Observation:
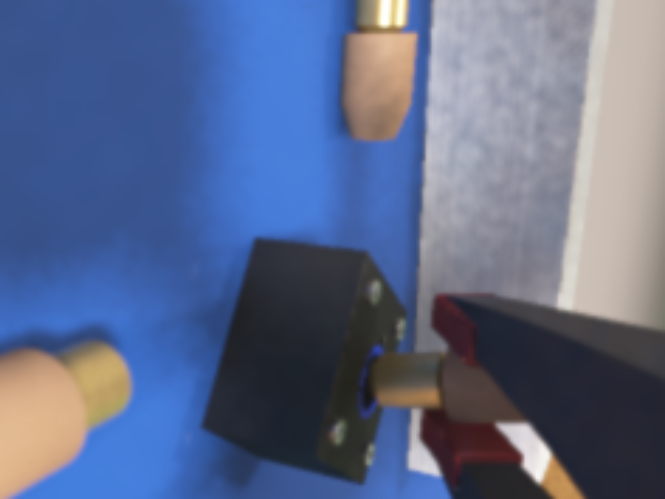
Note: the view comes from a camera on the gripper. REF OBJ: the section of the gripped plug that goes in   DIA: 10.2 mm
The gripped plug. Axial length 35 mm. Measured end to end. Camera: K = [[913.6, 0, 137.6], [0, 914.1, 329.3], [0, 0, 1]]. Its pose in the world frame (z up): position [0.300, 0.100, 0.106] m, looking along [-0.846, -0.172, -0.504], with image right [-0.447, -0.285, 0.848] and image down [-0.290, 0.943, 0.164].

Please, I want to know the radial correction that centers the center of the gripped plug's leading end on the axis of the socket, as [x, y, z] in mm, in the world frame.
[-0.3, 0.6, 0.0]
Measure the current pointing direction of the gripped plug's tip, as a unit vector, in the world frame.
[-0.10, 0.16, -0.98]
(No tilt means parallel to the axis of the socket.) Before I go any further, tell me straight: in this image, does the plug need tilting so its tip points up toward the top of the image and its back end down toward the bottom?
Yes
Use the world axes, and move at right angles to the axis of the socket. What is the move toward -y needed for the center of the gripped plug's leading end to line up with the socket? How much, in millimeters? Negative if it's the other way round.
-1
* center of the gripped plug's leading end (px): (376, 379)
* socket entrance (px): (371, 382)
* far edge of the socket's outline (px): (379, 383)
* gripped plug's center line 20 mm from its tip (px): (489, 381)
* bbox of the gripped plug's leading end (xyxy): [369, 360, 382, 398]
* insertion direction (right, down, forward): [-0.85, -0.16, 0.50]
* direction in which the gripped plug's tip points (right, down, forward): [-0.83, 0.02, 0.56]
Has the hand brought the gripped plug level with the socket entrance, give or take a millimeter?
yes
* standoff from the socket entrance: 1 mm
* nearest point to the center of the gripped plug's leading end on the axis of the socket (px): (376, 382)
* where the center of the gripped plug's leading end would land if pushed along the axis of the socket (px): (372, 378)
